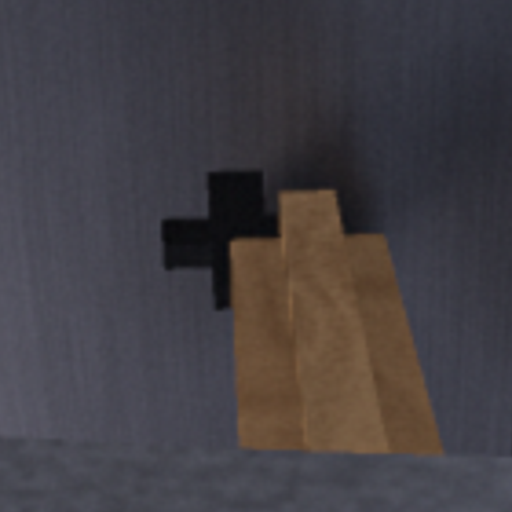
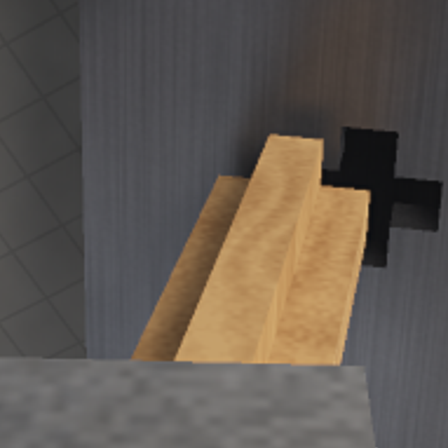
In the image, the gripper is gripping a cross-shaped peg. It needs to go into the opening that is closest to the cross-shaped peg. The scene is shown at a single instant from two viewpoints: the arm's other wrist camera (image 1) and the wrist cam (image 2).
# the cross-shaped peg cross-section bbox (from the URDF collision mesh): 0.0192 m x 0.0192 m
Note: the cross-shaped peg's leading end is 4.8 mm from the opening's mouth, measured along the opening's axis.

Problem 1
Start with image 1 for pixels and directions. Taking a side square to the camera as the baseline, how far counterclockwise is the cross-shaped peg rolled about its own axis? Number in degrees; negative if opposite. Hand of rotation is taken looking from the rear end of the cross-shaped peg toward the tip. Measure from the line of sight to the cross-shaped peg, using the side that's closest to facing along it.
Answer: -6

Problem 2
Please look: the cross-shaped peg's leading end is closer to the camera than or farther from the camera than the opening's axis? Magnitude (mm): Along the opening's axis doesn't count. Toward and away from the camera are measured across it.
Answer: 1.0 mm farther

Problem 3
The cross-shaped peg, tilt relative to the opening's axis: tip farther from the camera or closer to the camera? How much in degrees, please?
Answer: 1° closer
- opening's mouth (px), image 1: (238, 241)
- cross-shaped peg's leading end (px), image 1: (307, 258)
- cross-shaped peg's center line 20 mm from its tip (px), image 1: (319, 339)
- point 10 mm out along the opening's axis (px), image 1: (239, 276)
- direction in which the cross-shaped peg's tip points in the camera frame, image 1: [-0.18, -0.46, 0.87]
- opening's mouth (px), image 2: (364, 198)
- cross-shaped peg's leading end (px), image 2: (293, 204)
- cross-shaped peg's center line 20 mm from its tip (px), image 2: (268, 278)
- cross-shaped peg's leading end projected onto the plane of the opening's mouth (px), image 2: (298, 188)
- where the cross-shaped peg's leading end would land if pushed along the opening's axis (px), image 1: (305, 242)

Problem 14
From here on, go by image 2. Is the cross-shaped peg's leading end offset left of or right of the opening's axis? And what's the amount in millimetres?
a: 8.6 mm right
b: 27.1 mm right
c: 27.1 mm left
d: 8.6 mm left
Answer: d

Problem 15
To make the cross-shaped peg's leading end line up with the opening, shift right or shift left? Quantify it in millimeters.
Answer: 8.6 mm right
